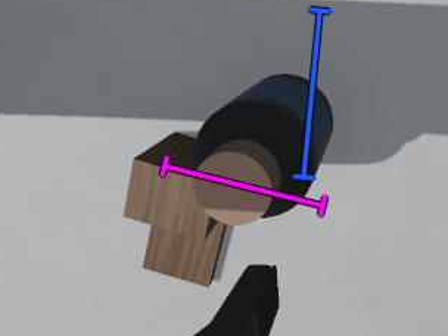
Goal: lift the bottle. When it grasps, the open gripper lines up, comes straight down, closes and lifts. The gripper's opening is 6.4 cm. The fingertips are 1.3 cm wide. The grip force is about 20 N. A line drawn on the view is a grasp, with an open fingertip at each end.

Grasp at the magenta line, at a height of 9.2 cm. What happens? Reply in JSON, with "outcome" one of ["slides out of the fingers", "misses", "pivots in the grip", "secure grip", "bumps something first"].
{"outcome": "secure grip"}
